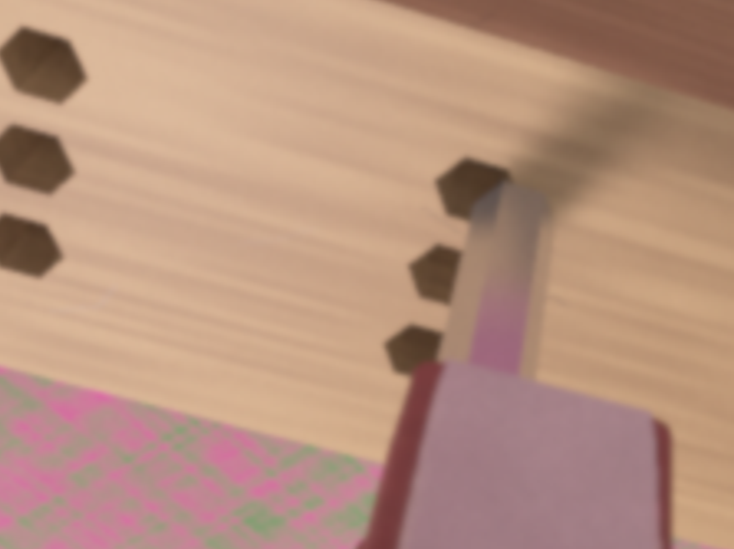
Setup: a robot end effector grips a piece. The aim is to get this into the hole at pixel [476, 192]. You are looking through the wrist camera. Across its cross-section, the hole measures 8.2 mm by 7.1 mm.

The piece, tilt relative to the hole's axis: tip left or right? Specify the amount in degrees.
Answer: 0°

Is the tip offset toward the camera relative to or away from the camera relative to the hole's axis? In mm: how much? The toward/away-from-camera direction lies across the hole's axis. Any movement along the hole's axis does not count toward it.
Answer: 1.3 mm away

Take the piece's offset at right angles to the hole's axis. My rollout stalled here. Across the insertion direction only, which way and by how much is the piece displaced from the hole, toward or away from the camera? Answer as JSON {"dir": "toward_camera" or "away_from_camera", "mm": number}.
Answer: {"dir": "away_from_camera", "mm": 1.3}

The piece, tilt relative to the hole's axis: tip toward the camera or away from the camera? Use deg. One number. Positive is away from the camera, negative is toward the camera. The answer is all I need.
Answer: +1
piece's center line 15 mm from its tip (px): [496, 317]
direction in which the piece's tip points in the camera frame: [0.02, -0.49, 0.87]
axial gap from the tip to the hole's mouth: 0.2 mm
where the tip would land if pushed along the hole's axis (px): [515, 212]
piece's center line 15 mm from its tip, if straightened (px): [496, 319]
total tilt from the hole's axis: 1°
